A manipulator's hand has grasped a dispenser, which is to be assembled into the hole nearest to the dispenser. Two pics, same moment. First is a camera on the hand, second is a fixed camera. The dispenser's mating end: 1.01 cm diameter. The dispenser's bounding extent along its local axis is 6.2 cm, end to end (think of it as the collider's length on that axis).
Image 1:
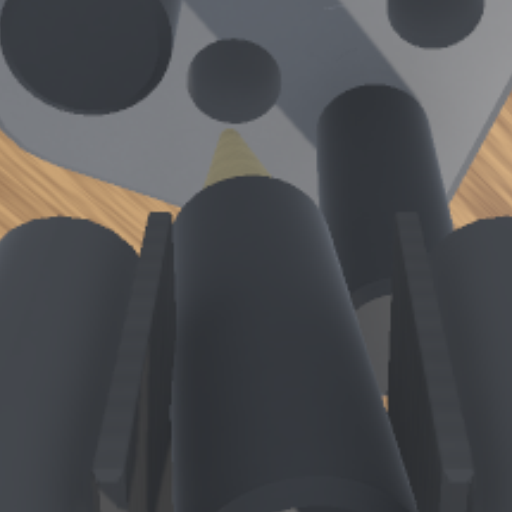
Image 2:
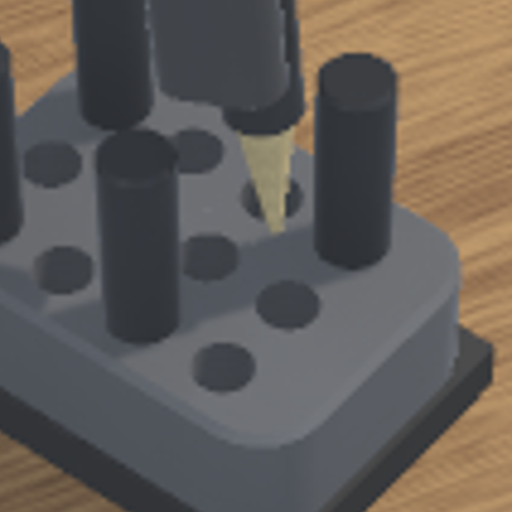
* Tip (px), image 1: (229, 137)
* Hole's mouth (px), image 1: (234, 81)
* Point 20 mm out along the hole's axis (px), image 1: (226, 171)
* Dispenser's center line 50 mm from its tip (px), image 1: (282, 450)
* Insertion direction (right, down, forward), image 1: [0.00, -0.44, 0.90]
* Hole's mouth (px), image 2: (288, 305)
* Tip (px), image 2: (275, 229)
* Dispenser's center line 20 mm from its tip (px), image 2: (265, 131)
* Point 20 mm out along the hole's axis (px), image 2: (289, 222)
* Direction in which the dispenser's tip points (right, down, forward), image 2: [0.11, 0.65, 0.75]
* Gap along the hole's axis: 17.3 mm
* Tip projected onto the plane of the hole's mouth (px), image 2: (275, 301)
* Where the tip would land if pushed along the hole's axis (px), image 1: (235, 63)

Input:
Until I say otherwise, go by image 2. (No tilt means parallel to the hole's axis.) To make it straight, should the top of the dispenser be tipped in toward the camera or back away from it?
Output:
It should be tipped 8 degrees in toward the camera.

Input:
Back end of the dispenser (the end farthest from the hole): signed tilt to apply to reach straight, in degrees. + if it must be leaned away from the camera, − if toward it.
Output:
-8°

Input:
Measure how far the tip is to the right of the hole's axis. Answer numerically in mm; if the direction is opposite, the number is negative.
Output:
-2.2

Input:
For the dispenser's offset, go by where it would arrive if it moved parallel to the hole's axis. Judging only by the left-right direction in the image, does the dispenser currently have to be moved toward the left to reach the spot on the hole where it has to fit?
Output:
No

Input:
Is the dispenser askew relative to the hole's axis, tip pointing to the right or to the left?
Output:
Right

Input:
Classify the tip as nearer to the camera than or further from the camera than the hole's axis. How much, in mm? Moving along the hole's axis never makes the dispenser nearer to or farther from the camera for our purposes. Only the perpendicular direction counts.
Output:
Further, 0.9 mm

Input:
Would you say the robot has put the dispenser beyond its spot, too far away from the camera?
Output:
Yes

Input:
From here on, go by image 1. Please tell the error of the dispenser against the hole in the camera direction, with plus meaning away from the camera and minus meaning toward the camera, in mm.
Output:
-2.4 mm

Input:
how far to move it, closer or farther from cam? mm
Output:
farther, 2.4 mm
